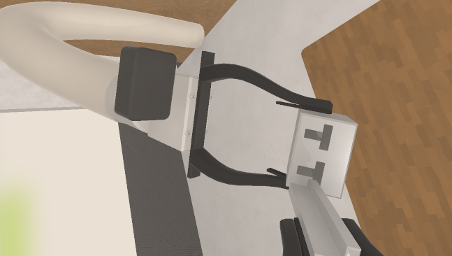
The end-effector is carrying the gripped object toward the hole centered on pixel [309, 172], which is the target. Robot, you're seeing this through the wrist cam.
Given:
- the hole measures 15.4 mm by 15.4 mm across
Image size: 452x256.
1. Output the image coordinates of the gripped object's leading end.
(301, 189)

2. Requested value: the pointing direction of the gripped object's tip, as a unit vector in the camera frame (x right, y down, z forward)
[-0.03, -0.01, 1.00]

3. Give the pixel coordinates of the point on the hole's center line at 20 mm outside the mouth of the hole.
(312, 187)

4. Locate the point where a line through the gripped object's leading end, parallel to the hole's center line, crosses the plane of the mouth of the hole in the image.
(301, 188)

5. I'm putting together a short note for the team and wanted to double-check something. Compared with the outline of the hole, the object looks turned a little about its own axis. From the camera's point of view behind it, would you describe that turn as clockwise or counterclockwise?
Clockwise

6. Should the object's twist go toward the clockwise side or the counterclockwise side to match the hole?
counterclockwise

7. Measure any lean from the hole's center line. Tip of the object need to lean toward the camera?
Yes

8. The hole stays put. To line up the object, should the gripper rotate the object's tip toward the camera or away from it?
Rotate the tip 3° toward the camera.

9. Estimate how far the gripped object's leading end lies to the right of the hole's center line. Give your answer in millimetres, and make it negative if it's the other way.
-6.3

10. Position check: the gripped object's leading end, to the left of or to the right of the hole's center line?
Left

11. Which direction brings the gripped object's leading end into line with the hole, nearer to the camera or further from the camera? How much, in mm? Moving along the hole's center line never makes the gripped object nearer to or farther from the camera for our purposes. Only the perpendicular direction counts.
Nearer, 9.3 mm

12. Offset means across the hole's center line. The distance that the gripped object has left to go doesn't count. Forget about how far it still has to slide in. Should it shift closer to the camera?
Yes

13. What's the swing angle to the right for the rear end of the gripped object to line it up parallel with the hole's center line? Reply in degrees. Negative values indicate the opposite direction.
-8

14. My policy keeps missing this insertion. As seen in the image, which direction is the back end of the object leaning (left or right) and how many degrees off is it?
Right, 8 degrees
